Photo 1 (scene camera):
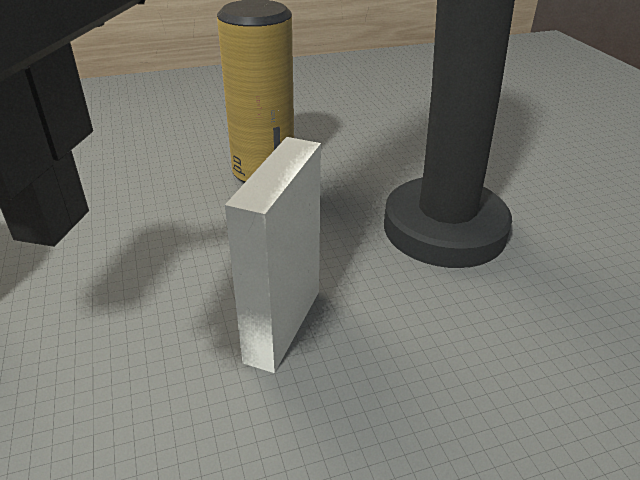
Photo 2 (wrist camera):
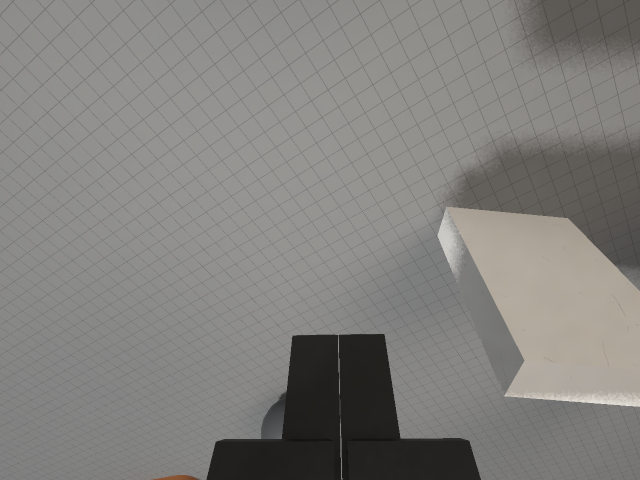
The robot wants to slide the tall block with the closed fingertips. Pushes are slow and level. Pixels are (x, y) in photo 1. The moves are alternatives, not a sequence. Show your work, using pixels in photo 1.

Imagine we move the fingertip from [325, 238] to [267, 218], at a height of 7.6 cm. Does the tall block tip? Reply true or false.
Center of mass: [280, 256]
The push is 7.6 cm up, and the edge of the base is 1.1 cm past the center of mass.
Tipping takes table friction over about 0.1, and most tables have more.
Answer: true

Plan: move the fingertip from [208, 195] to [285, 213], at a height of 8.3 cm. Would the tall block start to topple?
Center of mass: [280, 256]
The push is 8.3 cm up, and the edge of the base is 1.0 cm past the center of mass.
Tipping takes table friction over about 0.1, and most tables have more.
Answer: Yes
